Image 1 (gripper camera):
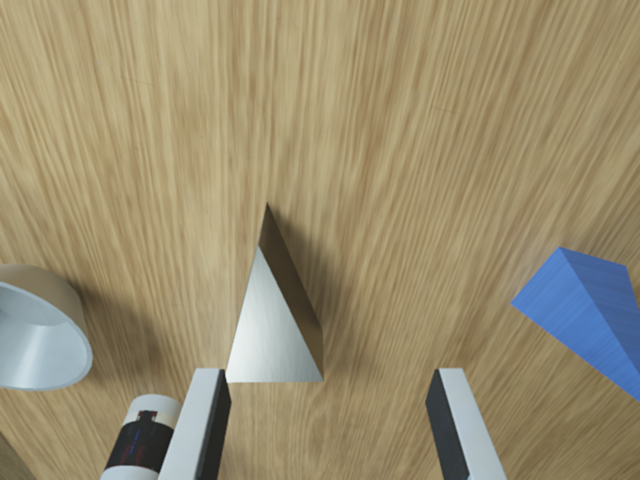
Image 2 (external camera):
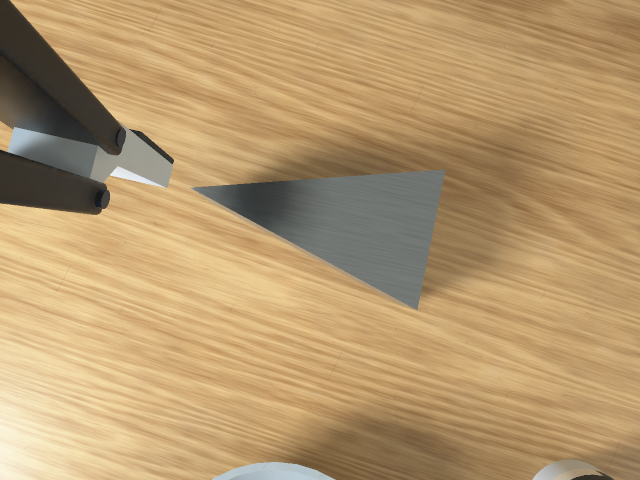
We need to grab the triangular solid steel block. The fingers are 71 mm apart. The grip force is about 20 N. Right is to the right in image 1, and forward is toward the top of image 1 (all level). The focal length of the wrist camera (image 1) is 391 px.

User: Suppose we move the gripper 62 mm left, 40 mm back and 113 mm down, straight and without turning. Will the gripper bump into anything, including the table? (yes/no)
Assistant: yes

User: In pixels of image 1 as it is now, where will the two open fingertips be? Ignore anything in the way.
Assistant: (171, 266) and (282, 266)

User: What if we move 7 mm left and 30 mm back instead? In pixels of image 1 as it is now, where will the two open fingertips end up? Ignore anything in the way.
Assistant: (220, 429) and (398, 429)

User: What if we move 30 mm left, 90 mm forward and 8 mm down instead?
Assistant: (50, 127) and (356, 130)

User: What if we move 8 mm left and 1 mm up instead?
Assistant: (204, 389) and (407, 389)

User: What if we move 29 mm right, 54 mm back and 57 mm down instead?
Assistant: (312, 351) and (440, 351)
